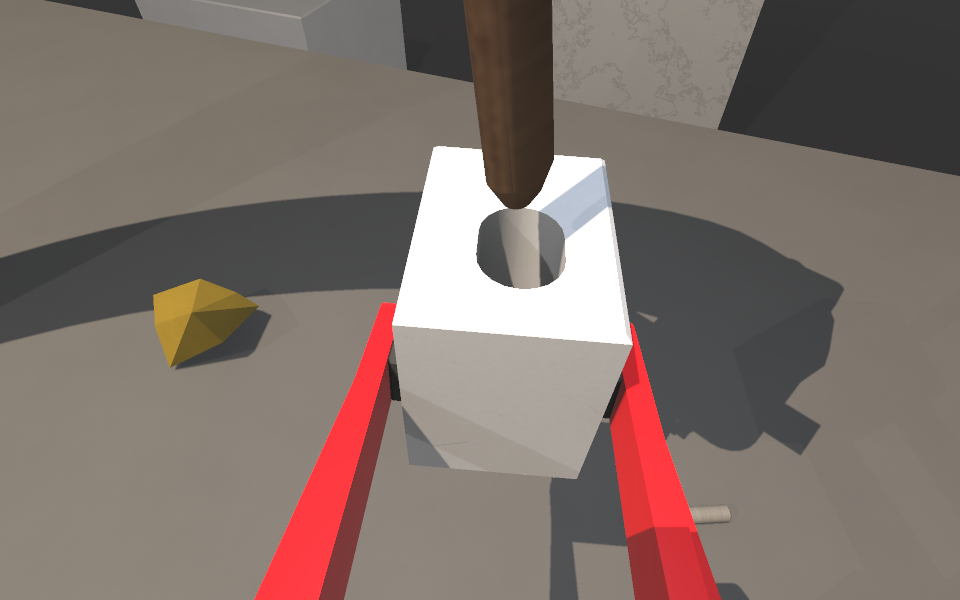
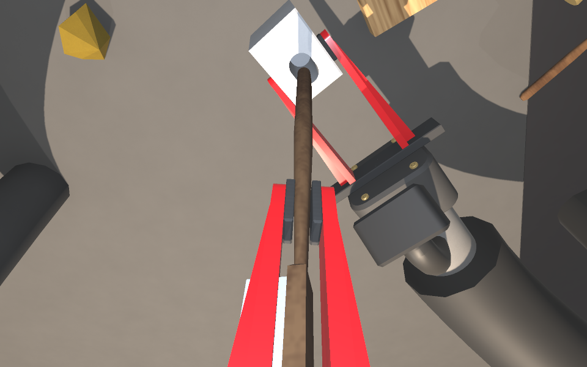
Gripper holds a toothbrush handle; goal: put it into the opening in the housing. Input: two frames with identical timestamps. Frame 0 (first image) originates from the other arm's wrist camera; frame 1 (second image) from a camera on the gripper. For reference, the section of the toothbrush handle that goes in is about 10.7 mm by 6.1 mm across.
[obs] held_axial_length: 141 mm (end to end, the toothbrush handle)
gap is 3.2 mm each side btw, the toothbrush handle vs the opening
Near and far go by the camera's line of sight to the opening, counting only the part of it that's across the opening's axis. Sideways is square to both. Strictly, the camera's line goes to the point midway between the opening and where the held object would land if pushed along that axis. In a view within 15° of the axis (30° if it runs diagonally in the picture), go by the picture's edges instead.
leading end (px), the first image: (522,194)
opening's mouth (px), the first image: (521,245)
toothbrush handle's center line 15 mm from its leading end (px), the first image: (514,82)
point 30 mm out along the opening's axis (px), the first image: (551,20)
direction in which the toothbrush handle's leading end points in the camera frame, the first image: [0.11, 0.67, 0.73]
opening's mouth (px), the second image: (304,69)
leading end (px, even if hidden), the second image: (304,74)
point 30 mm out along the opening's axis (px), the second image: (311,88)
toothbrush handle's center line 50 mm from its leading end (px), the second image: (303,127)
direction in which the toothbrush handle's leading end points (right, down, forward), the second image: [0.03, -0.65, 0.76]
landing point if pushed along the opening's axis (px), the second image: (302,70)
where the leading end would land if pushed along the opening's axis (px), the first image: (516,244)
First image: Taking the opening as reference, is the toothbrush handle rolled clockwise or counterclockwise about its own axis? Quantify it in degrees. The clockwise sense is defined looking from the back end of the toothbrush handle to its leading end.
clockwise, 29 degrees
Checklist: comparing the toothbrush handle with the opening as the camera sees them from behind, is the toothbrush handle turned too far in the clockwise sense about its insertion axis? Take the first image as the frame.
Yes
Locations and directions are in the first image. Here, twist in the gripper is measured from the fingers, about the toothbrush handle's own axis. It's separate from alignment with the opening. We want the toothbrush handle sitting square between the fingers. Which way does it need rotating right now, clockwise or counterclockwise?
It needs rotating clockwise, by 13°.
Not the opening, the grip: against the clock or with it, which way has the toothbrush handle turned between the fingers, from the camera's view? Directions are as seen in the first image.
against
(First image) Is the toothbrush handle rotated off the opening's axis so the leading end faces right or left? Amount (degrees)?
right, 9 degrees
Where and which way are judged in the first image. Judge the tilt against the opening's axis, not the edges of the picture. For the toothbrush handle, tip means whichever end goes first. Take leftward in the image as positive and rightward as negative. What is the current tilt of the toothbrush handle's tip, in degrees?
-9°
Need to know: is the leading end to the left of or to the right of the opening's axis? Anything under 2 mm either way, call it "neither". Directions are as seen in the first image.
neither
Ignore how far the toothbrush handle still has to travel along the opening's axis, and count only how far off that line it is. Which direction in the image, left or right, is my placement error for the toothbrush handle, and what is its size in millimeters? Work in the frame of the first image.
Left, 1 mm
